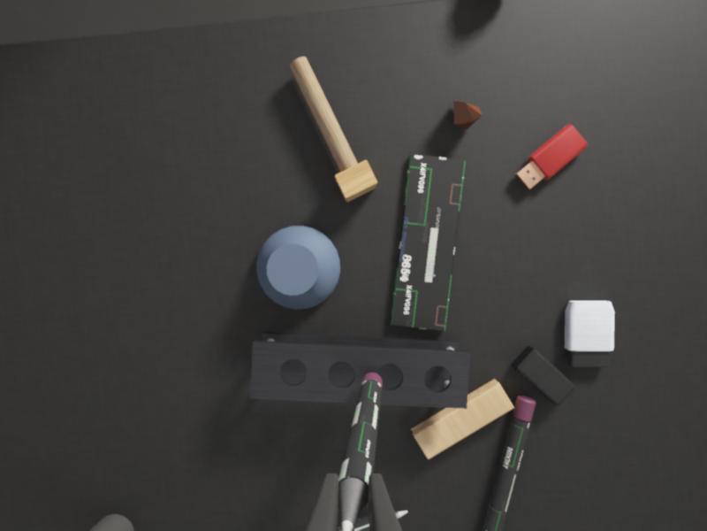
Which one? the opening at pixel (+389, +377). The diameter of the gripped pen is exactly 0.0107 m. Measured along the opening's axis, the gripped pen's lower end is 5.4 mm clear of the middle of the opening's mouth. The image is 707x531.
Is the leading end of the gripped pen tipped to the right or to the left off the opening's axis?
Right

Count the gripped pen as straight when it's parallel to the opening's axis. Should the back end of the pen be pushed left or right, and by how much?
Right, 5.5°

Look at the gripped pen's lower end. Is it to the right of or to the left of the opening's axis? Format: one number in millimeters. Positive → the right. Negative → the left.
-10

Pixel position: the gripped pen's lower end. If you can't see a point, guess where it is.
[372, 381]

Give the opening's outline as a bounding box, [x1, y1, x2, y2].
[376, 363, 403, 390]

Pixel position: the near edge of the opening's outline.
[386, 363]

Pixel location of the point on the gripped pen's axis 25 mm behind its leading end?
[369, 397]

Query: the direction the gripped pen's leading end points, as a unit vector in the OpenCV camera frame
[0.10, -0.05, 0.99]

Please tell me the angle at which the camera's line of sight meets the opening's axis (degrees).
16.4

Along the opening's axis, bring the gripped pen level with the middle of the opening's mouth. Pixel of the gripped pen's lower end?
[372, 378]
